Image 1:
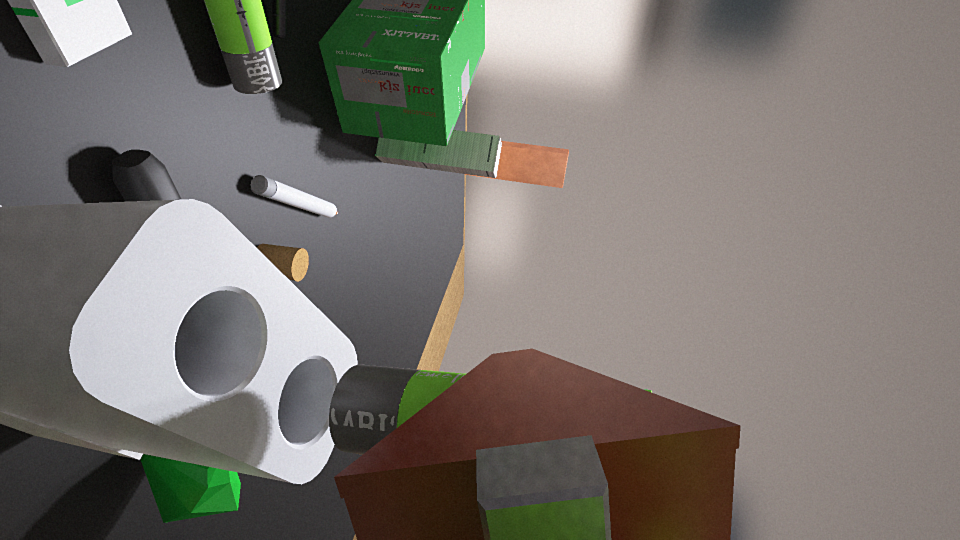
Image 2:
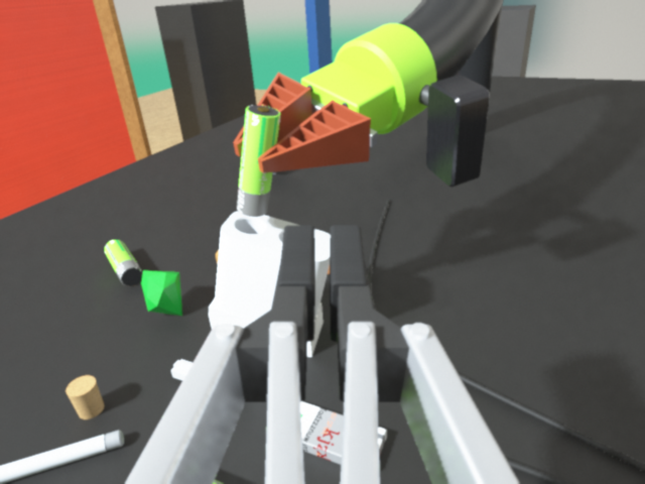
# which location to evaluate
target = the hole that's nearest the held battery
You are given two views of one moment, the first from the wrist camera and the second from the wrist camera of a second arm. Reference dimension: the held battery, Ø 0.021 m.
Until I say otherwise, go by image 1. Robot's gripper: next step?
It's lined up and straight, so guide it straight in.
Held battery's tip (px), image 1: [353, 407]
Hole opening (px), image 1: [310, 401]
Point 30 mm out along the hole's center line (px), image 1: [415, 414]
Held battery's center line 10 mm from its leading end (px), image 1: [389, 411]
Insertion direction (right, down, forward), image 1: [-0.94, -0.02, 0.33]
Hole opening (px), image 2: [250, 225]
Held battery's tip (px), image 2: [252, 209]
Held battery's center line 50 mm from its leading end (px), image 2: [260, 141]
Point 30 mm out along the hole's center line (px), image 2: [254, 187]
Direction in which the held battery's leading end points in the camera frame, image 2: [-0.18, 0.83, 0.54]
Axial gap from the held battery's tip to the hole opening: 12.9 mm
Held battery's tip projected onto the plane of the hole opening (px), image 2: [250, 225]
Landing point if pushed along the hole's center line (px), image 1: [310, 401]
